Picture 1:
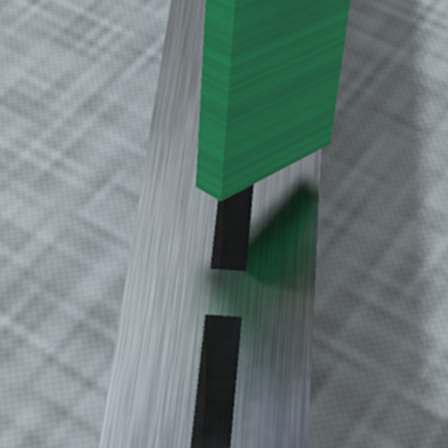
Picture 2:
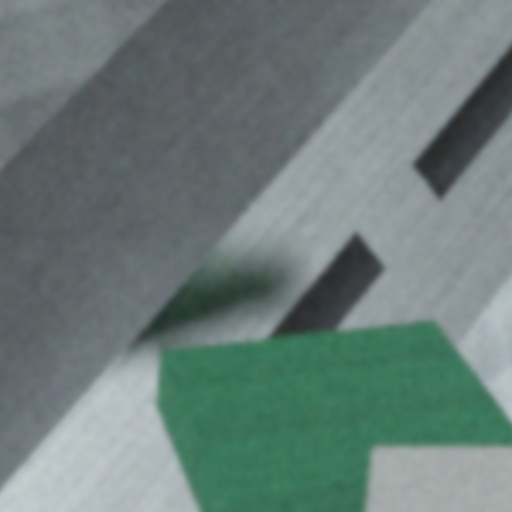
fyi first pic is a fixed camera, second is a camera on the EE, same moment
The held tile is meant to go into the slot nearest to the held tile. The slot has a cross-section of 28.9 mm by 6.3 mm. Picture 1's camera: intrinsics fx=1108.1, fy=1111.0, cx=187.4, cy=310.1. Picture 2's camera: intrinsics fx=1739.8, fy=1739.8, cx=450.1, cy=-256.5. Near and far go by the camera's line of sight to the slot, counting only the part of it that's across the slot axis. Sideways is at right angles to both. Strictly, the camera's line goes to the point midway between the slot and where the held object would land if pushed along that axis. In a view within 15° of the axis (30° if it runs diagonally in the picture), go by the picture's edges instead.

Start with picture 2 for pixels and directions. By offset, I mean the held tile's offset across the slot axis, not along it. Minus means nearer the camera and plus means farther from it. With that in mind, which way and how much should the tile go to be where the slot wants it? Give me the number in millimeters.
+5.3 mm

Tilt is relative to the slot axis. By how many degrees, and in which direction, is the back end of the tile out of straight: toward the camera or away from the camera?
7°, toward the camera

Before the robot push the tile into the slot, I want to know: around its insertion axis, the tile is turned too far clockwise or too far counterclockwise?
Too far clockwise

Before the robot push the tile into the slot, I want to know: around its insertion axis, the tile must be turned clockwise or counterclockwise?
Counterclockwise

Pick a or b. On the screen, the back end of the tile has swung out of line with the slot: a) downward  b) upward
a
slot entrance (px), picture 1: [234, 205]
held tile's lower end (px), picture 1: [265, 165]
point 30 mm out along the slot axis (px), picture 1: [237, 85]
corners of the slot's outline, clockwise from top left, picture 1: [223, 145], [257, 147], [246, 271], [210, 268]
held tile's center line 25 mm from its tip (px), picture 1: [278, 30]
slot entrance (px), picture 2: [284, 354]
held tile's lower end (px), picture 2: [298, 361]
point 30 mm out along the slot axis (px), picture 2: [455, 446]
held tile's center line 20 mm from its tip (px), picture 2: [363, 471]
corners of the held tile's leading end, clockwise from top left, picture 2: [158, 349], [434, 318], [429, 372], [155, 406]
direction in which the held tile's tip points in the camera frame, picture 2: [-0.37, -0.17, 0.91]
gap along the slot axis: 9.8 mm
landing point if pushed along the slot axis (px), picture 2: [248, 334]
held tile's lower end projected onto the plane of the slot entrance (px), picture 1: [263, 201]

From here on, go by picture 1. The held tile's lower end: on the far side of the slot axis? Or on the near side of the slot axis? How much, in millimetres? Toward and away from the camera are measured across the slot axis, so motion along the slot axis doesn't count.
far side, 1.2 mm
